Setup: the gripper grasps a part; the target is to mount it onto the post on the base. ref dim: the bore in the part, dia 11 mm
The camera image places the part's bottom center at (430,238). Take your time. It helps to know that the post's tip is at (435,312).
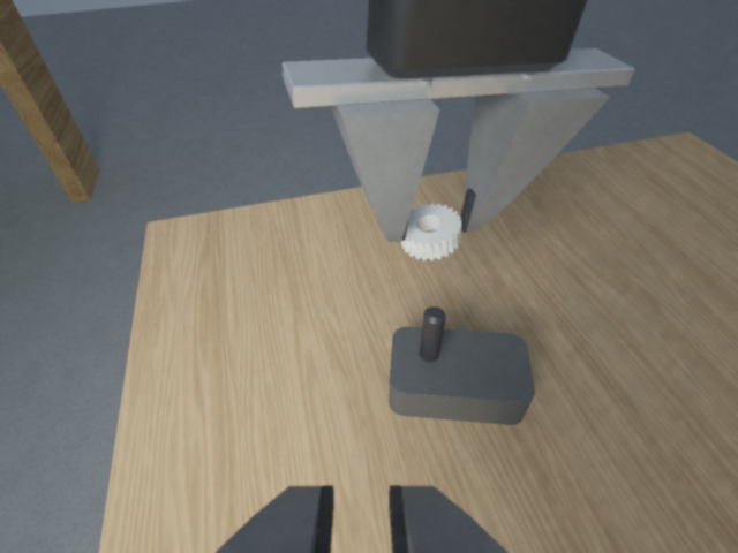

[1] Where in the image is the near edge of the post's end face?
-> (434,317)
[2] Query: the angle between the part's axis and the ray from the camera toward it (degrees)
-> 46°
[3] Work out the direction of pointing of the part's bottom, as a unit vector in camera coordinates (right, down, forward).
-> [0.19, 0.65, 0.74]
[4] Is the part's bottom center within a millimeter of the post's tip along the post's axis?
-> No
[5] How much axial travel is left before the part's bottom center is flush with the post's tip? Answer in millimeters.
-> 35.8 mm
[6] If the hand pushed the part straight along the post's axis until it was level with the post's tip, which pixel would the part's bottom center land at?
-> (424,294)
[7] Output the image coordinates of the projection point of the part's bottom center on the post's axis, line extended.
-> (442,256)
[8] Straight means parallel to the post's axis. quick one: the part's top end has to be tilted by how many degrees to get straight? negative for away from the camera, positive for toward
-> -5°
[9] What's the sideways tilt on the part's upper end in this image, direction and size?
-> Left, 9°
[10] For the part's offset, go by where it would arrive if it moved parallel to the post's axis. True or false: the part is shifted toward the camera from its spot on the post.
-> False
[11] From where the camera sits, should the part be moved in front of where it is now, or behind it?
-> in front
